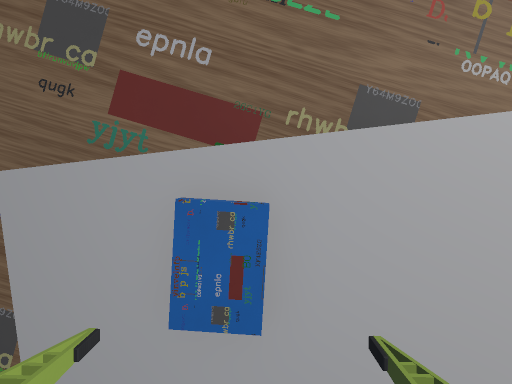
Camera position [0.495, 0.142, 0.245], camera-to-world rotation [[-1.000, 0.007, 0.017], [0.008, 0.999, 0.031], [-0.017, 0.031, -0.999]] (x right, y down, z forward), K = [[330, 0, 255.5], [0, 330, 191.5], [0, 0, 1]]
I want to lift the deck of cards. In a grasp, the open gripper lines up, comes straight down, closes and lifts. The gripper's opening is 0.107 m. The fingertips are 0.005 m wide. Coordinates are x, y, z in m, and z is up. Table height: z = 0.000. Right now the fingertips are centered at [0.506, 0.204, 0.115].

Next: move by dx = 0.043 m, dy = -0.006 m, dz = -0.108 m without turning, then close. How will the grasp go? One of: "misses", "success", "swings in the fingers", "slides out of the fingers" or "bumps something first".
bumps something first

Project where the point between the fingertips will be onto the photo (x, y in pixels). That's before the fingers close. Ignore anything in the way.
[186, 259]

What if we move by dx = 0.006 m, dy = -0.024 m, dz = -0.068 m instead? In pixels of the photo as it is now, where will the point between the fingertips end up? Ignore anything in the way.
[233, 245]

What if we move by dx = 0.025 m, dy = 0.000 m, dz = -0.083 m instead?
[206, 277]
